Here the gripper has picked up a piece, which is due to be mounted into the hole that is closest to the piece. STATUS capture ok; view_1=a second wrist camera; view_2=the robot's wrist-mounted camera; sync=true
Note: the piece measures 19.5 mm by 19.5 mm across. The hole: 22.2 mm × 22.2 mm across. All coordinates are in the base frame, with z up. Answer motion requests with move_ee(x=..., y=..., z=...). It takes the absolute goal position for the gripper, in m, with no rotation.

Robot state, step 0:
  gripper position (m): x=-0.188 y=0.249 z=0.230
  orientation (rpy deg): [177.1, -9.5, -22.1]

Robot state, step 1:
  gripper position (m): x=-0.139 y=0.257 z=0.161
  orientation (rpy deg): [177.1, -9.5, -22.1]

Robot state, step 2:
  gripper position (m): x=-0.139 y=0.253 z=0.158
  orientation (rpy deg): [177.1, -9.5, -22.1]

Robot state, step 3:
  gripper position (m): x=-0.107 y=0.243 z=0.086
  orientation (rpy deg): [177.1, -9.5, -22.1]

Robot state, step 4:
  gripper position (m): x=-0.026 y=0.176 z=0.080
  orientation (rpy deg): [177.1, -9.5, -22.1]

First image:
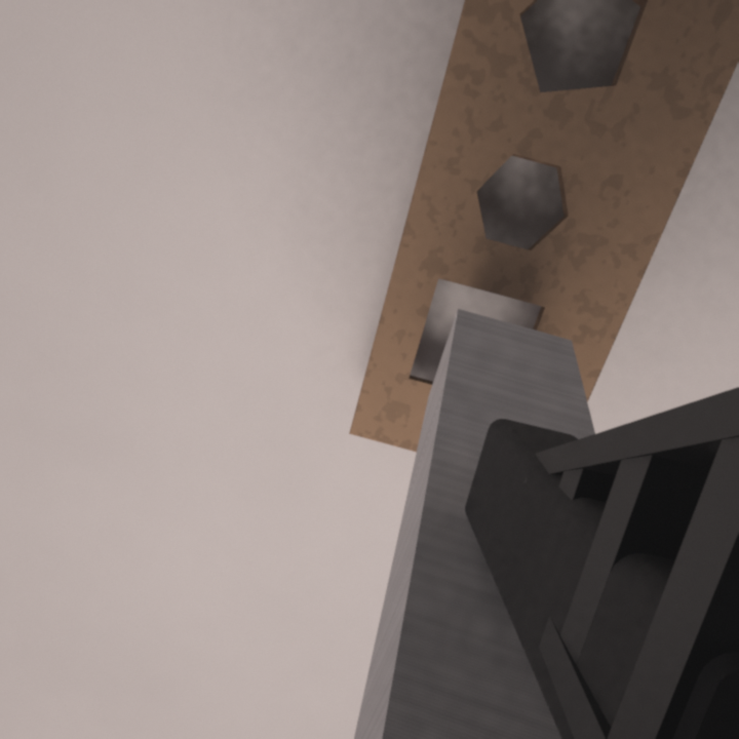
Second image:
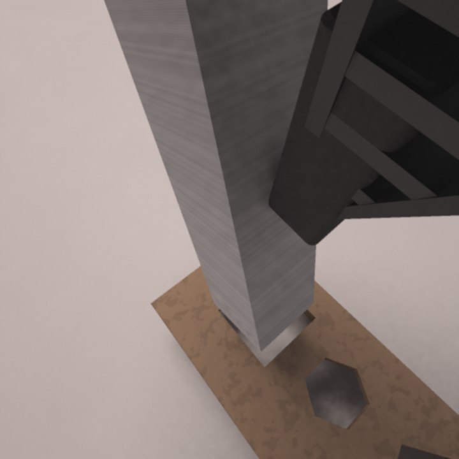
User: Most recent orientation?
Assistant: [177.1, -9.5, -22.1]
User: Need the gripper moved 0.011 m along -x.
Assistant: move_ee(x=-0.037, y=0.176, z=0.080)
